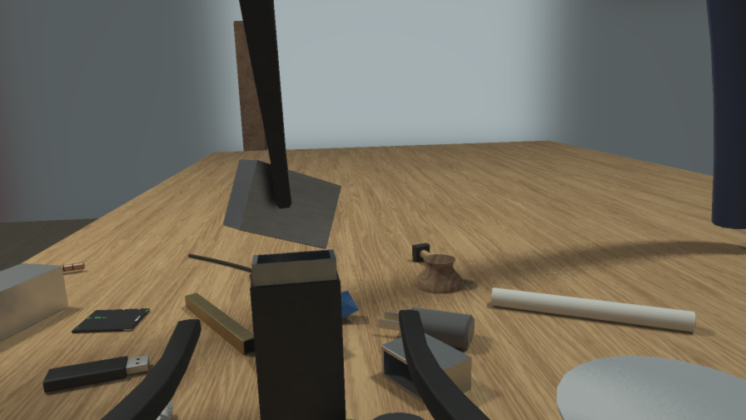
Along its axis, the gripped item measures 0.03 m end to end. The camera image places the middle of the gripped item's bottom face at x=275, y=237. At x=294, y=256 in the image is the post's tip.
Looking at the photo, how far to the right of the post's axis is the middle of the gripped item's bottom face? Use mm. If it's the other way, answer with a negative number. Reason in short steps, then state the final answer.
Bottom at x=275, y=237, post at x=294, y=256
Gap along the axis ≈ 9.5 mm
Pushed straight on, it lands at x=276, y=257
Its miss has a component of 17.3 px to the left
Scale that way ≈ 2.27 px/mm
Offset = 17.3 / 2.27 = 7.6 mm
Answer: -7.6
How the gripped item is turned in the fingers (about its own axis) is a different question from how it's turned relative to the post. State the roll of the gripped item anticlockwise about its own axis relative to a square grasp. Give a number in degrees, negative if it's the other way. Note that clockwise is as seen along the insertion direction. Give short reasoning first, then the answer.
Across its bottom, its midline runs from x=230, y=227 to x=315, y=246
Square in the fingers, that would run from x=227, y=226 to x=321, y=248
So it's rolled about 23° anticlockwise
Answer: 23
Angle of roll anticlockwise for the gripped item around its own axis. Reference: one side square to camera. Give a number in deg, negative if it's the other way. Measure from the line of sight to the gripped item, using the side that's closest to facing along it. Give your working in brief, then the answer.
Across its bottom, its midline runs from x=230, y=227 to x=315, y=246
Square to the camera, that would run from x=227, y=226 to x=321, y=248
So it's rolled about 26° anticlockwise
Answer: 26
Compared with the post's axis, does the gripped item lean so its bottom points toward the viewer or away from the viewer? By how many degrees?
Toward, 14°
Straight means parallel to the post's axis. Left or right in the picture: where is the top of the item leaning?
Right
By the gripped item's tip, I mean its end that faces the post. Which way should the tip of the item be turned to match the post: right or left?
Right
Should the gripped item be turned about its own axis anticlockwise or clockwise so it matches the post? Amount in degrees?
Clockwise, 25°
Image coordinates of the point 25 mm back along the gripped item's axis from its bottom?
x=289, y=182
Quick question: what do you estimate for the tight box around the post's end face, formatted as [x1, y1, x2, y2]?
[251, 249, 336, 264]
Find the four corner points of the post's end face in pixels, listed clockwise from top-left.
x=253, y=255, x=333, y=249, x=336, y=258, x=251, y=264
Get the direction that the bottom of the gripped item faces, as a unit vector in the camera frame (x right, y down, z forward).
[-0.23, 0.97, -0.06]
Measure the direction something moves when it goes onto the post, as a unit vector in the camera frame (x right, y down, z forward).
[0.02, 0.97, 0.22]
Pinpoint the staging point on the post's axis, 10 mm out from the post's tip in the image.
x=292, y=235
